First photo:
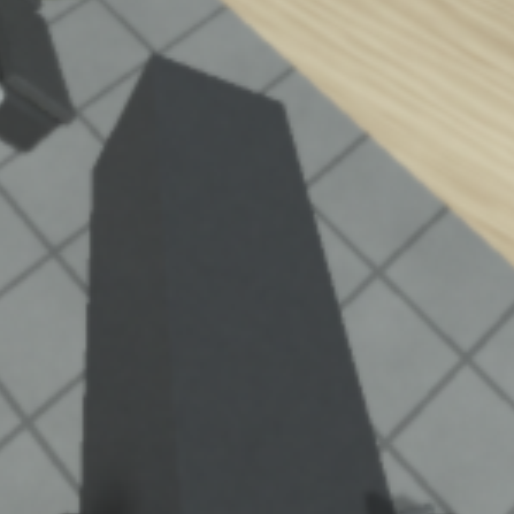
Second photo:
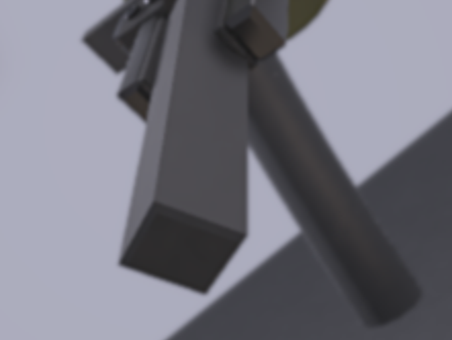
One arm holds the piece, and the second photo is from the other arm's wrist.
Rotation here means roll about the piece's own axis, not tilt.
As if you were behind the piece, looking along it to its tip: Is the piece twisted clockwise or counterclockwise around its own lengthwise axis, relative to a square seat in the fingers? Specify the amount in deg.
26° clockwise

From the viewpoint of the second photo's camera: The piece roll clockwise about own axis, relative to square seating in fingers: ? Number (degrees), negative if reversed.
-26

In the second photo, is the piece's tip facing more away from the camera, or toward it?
toward
